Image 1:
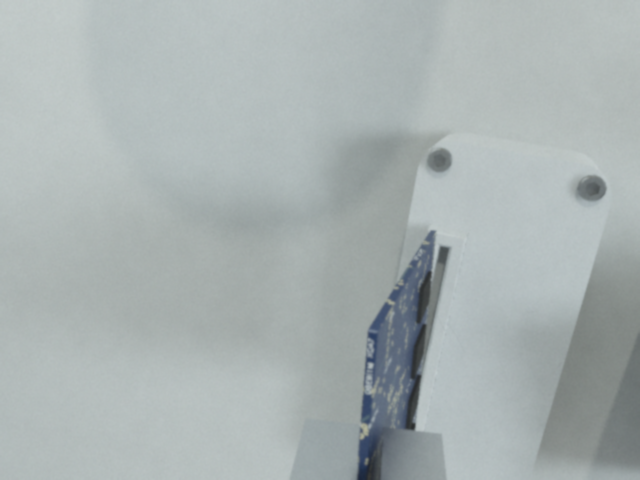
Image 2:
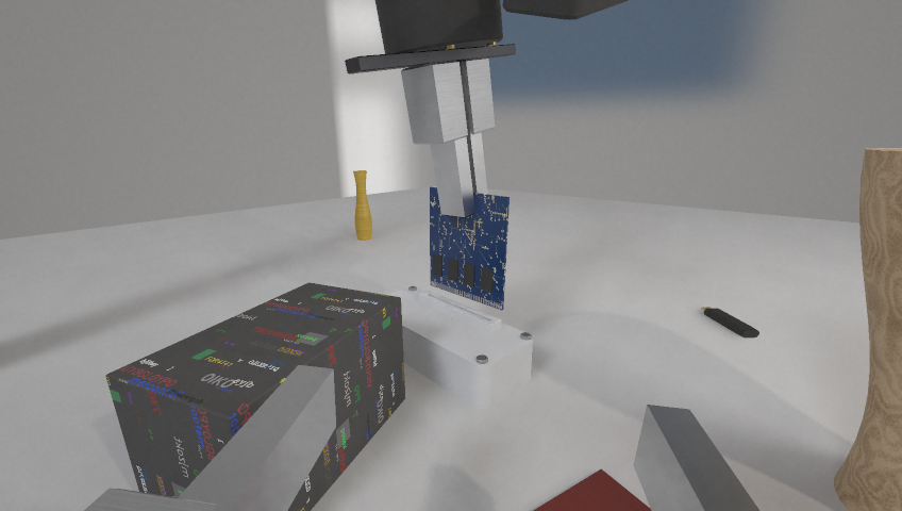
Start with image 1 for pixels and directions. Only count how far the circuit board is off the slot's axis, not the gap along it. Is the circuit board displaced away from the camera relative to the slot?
No

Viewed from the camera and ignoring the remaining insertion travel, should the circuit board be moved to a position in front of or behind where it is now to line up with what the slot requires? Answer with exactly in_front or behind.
behind

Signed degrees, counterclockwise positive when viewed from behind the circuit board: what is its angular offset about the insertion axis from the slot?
+5
